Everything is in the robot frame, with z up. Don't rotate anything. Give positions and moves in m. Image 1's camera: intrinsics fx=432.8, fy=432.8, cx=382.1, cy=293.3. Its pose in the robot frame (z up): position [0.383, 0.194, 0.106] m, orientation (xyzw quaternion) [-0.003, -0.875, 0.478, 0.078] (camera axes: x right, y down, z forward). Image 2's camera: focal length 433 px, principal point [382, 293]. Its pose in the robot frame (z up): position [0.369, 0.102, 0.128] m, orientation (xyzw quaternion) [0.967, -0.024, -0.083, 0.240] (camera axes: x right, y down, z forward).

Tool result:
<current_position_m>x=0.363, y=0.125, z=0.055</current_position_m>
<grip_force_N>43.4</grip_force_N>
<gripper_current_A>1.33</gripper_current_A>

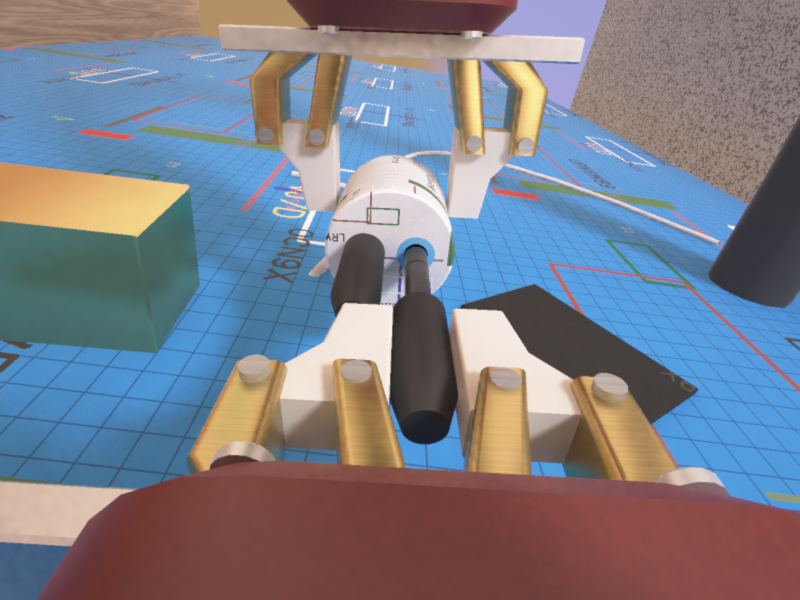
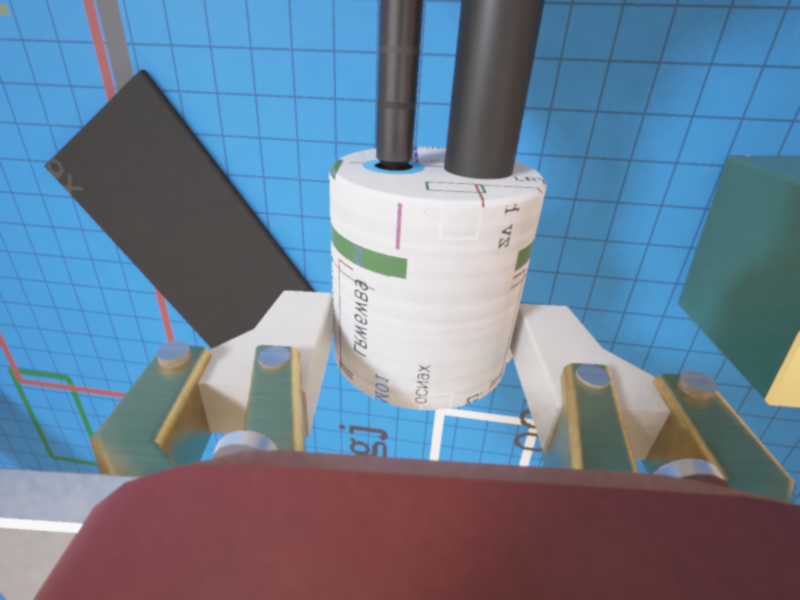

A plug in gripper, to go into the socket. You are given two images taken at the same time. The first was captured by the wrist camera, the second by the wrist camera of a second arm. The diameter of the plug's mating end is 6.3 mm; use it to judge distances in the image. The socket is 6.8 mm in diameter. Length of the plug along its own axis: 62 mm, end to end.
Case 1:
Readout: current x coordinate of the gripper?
0.363
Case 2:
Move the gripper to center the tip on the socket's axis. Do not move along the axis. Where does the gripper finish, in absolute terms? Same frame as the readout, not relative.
x=0.363, y=0.125, z=0.055
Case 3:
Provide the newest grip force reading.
43.4 N
